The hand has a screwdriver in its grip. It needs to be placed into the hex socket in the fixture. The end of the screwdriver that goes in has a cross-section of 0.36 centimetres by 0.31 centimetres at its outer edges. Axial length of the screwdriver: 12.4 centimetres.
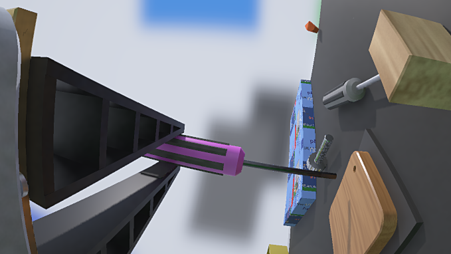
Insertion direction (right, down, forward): [0.96, 0.11, -0.27]
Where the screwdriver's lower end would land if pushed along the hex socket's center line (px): (348, 177)
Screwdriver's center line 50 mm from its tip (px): (253, 164)
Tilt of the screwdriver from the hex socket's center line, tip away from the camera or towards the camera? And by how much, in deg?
Away, 1 degree
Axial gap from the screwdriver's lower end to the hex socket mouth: 8.0 mm
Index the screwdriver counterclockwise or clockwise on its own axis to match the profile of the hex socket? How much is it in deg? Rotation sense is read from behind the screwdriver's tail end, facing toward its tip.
Can't tell exactly from this view: probably between 63 degrees clockwise and 12 degrees counterclockwise. I'd look again from closer, or from another side.
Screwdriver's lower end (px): (335, 176)
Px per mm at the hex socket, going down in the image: 1.8
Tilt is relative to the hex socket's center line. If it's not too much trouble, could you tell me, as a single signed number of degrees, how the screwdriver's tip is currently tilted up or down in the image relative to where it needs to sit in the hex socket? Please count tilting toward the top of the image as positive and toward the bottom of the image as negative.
-2°
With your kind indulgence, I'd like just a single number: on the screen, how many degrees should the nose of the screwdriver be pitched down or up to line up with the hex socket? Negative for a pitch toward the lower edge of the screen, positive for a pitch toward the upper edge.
+2°
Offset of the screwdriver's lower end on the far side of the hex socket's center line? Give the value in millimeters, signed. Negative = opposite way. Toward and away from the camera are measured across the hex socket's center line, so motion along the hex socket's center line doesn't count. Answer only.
+8.8
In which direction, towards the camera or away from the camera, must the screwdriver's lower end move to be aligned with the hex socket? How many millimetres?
Towards, 8.8 mm
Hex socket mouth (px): (354, 169)
